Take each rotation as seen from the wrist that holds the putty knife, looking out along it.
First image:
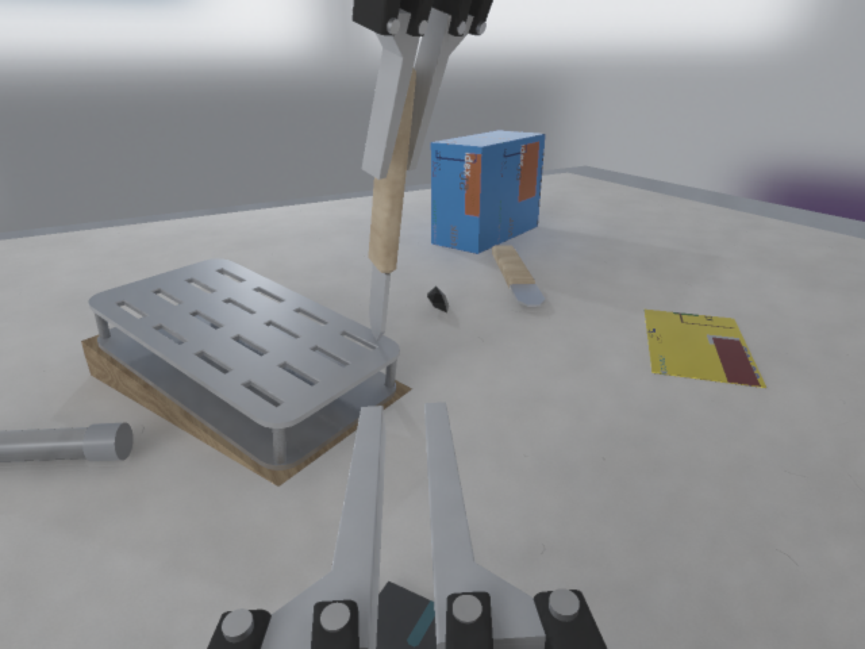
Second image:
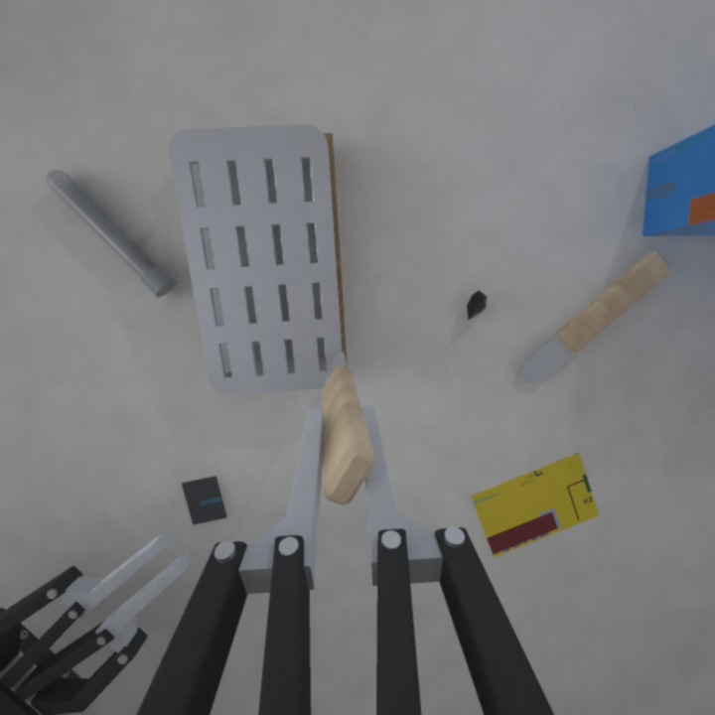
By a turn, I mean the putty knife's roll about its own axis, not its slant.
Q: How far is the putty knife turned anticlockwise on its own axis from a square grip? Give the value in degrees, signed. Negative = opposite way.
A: -32
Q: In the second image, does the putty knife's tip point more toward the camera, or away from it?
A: away
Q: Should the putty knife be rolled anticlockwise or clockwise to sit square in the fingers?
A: anticlockwise
